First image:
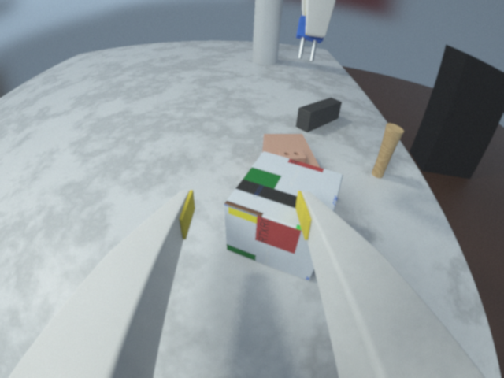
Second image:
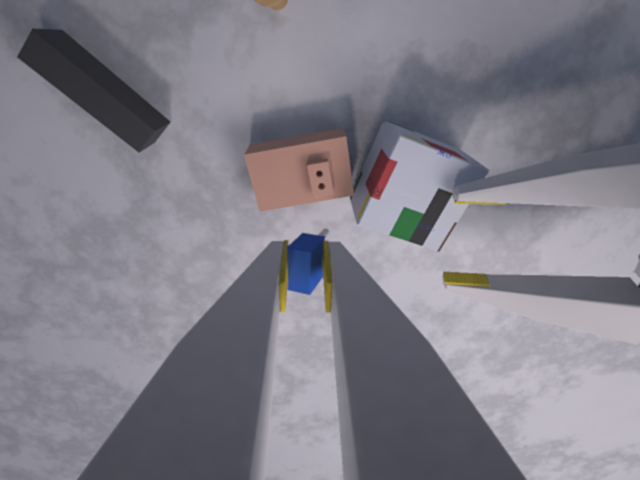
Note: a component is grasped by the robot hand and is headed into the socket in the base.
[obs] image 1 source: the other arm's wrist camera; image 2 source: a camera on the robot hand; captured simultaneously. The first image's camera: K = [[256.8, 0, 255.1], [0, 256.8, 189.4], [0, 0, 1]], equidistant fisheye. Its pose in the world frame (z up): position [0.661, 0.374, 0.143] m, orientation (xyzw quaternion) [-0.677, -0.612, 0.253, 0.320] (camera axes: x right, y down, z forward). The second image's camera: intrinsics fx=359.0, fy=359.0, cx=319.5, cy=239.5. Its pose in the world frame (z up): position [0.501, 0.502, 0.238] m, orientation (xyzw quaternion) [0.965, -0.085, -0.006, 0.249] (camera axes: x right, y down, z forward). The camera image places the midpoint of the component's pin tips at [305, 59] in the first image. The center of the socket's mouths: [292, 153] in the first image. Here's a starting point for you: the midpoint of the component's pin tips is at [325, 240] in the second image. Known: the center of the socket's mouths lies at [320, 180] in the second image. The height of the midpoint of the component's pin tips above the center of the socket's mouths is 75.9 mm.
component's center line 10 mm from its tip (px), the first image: [308, 46]
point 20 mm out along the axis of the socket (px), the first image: [295, 131]
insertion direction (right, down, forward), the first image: [-0.05, 0.74, 0.67]
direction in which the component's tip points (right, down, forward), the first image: [-0.17, 0.92, 0.35]
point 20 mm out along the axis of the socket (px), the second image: [321, 192]
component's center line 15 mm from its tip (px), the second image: [313, 254]
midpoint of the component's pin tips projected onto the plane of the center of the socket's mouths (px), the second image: [319, 179]
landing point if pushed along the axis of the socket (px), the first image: [292, 153]
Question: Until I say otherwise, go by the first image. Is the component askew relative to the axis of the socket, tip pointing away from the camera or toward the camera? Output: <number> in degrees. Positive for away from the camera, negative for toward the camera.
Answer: -22
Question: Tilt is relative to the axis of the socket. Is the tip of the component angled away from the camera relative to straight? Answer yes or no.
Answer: no
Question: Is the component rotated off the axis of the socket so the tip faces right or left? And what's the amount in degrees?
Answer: 3 deg left
